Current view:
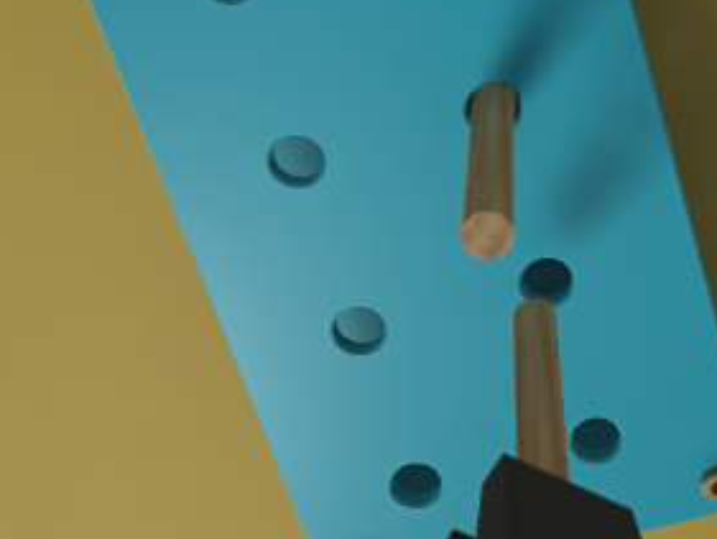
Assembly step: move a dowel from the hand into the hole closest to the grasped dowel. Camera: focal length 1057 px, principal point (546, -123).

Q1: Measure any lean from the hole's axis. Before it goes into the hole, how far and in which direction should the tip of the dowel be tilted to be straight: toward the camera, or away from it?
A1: 2° toward the camera
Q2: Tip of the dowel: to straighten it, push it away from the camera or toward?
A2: Toward
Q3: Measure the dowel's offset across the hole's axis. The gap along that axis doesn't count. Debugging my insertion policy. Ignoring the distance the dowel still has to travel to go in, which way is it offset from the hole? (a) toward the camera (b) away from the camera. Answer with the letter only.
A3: a
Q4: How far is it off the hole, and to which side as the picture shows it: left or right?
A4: 1.7 mm to the left
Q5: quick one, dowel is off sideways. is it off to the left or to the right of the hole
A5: to the left
